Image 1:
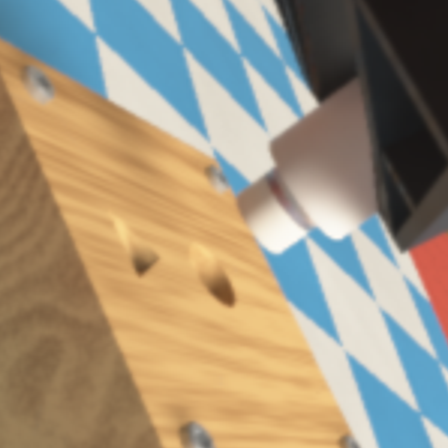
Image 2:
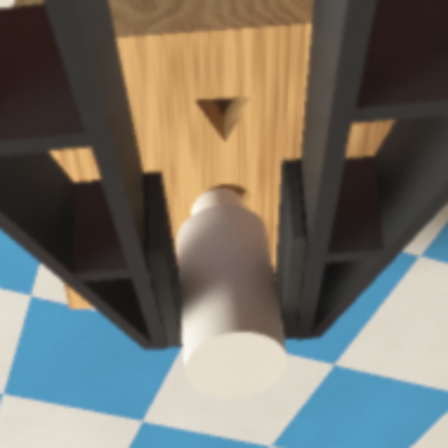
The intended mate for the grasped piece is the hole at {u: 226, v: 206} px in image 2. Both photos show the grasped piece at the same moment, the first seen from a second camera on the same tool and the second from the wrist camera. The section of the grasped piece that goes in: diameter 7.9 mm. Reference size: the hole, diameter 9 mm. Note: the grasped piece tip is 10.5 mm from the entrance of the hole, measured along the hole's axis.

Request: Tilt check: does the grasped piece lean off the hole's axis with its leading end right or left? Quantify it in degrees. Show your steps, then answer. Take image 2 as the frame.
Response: Leading end at (218, 209)
20 mm back along its center line: (229, 309)
If it were straight, that would be at (224, 310)
The difference has a component of 5.7 px right
At about 7.52 px/mm, that's 5.7 / 7.52 = 0.8 mm
Its tail end leans asin(0.8 / 20) = 2° that way, so its leading end points left
Answer: left, 2 degrees

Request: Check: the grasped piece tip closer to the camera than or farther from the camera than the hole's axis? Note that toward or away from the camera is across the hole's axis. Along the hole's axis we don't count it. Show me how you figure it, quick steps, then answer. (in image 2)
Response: Image 2: leading end at (218, 209), hole at (226, 206)
Image 1: leading end at (257, 224), hole at (212, 275)
Let g be the gap along the axis, d the offset away from image 2's camera, and s the offset to the right in image 2
s ≈ -1.1 mm
In image 2 it looks 0.3 mm out along the axis: 0.64 g + 0.76 d = 0.3
In image 1 it looks 7.2 mm out along the axis: 0.94 g + 0.31 d + 0.12 s = 7.2
Solving: g = 10.6 mm, d = -8.5 mm
Answer: closer
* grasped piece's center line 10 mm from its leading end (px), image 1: (330, 172)
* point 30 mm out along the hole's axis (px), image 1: (423, 138)
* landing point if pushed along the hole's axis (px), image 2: (216, 164)
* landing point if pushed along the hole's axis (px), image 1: (182, 273)
